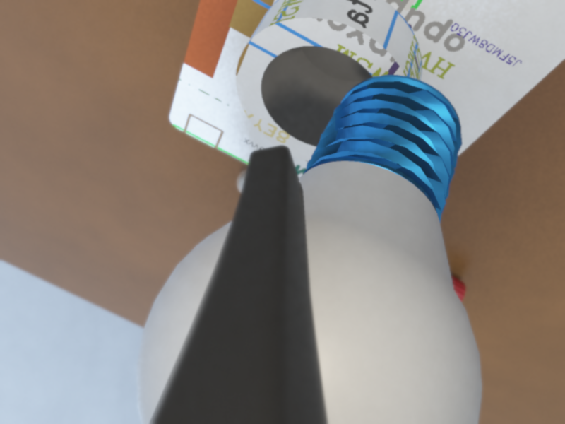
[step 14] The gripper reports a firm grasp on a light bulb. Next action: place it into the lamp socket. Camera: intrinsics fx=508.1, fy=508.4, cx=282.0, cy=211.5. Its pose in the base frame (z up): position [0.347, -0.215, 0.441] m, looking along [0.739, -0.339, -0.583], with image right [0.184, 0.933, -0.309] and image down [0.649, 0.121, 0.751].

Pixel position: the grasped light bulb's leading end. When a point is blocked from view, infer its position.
[397, 126]

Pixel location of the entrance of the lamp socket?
[320, 101]

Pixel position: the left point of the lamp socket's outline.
[261, 82]

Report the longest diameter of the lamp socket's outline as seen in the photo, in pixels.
126

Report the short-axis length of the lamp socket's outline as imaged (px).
97

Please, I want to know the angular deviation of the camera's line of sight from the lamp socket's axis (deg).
41

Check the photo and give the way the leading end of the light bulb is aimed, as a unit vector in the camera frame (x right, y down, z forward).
[0.37, -0.71, 0.60]

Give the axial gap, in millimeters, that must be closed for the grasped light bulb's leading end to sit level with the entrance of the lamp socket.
3.2 mm

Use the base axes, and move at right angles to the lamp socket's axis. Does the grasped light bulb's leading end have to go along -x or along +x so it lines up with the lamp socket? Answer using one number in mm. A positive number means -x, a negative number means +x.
2.8

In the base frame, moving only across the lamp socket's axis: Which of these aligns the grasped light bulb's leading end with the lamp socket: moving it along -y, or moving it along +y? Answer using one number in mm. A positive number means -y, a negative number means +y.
16.8

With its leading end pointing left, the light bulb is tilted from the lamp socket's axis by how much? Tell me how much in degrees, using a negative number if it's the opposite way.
-4

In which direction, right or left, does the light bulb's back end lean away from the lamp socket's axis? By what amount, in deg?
4 degrees left

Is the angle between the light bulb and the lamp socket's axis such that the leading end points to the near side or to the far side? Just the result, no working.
Far side

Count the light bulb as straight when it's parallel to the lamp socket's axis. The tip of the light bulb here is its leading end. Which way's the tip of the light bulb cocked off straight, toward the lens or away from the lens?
Away

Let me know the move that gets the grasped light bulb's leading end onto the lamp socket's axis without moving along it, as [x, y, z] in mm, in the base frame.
[-2.8, -16.8, 0.0]

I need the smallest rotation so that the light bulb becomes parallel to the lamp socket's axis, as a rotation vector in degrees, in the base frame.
[-3, 3, 0]

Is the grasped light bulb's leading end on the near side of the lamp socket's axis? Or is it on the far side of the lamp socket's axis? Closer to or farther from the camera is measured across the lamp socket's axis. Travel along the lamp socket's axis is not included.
Near side
